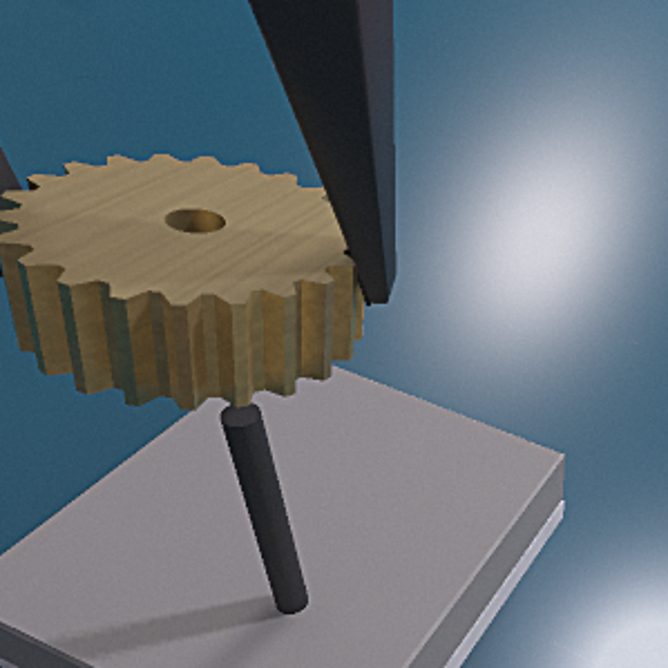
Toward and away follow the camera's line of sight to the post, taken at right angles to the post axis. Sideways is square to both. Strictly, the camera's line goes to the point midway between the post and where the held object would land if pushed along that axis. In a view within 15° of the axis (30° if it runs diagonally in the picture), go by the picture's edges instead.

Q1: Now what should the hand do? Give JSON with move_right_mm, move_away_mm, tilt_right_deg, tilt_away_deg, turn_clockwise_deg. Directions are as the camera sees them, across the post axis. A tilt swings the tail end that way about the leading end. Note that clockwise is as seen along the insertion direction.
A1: {"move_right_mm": 1.4, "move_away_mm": -1.1, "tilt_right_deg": -9, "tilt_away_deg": -3, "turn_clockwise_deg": 0}
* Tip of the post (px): [240, 414]
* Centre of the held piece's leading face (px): [202, 318]
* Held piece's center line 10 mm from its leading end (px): [197, 254]
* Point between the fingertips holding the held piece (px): [219, 294]
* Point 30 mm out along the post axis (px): [192, 242]
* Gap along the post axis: 17 mm
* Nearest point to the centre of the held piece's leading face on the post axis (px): [214, 321]
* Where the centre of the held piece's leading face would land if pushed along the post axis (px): [228, 411]
